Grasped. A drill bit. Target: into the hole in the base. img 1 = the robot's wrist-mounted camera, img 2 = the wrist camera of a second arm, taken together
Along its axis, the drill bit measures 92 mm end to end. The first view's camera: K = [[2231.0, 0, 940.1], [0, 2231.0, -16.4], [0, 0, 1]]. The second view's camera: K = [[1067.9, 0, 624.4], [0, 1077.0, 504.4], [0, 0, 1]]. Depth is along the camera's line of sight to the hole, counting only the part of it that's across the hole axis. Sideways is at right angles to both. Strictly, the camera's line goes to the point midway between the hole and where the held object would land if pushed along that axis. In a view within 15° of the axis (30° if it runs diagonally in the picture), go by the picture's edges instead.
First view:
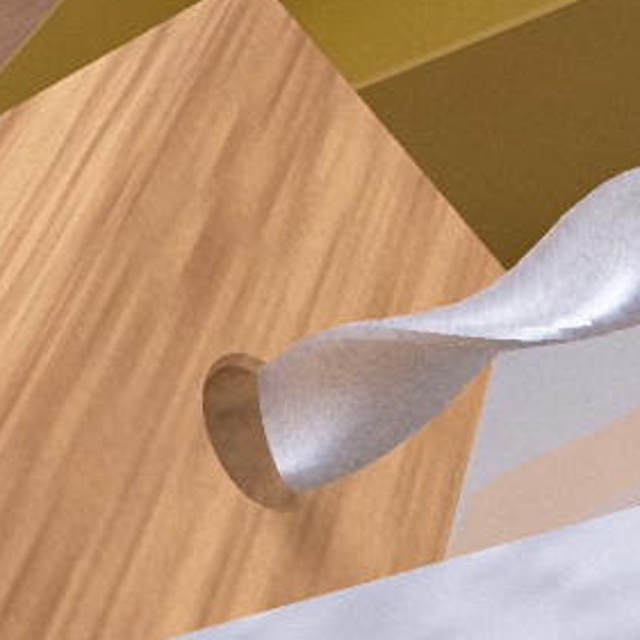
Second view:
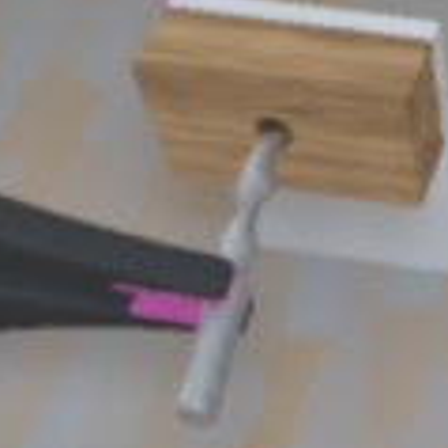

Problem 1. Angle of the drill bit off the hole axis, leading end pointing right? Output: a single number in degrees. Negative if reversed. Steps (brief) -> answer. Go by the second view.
Leading end at (270, 139)
50 mm back along its center line: (232, 279)
If it were straight, that would be at (204, 268)
The difference has a component of 29.8 px right
At about 4.36 px/mm, that's 29.8 / 4.36 = 6.8 mm
Its back end leans asin(6.8 / 50) = 8° that way, so its leading end points left
=> -8

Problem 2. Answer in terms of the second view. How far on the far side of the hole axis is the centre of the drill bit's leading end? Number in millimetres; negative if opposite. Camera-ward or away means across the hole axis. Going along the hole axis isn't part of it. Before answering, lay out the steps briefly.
The second view: leading end at (270, 139), hole at (274, 135)
The first view: leading end at (280, 429), hole at (262, 432)
Let g be the gap along the axis, d the offset away from the second view's camera, and s the offset to the right in the second view
s ≈ -0.5 mm
In the second view it looks 1.5 mm out along the axis: 0.71 g + 0.7 d = 1.5
In the first view it looks 0.4 mm across the axis (down is positive): 1.0 d + 0.08 s = 0.4
Solving: g = 1.7 mm, d = 0.4 mm
=> 0.4

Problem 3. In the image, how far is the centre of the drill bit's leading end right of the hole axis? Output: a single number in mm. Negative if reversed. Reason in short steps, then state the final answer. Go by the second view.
Leading end at (270, 139), hole at (274, 135)
Gap along the axis ≈ 1.7 mm
Pushed straight in, it lands at (272, 135)
Its miss has a component of 2.1 px left
Scale that way ≈ 3.99 px/mm
Offset = 2.1 / 3.99 = 0.5 mm
=> -0.5

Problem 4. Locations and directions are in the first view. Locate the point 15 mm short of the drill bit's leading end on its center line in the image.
(474, 330)

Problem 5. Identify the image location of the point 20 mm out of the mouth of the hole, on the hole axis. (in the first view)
(505, 307)

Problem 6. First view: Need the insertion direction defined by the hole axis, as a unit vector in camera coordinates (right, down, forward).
[-0.86, 0.45, 0.23]

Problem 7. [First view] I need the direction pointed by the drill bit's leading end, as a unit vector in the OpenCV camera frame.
[-0.88, 0.46, 0.09]

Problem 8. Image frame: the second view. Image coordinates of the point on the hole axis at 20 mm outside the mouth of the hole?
(250, 183)

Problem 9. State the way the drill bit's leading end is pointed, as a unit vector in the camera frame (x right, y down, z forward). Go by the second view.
[0.03, -0.87, 0.49]

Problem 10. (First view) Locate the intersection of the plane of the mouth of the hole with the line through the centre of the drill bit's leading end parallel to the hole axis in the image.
(260, 439)

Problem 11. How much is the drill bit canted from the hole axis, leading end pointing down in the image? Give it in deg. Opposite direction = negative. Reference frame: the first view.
0
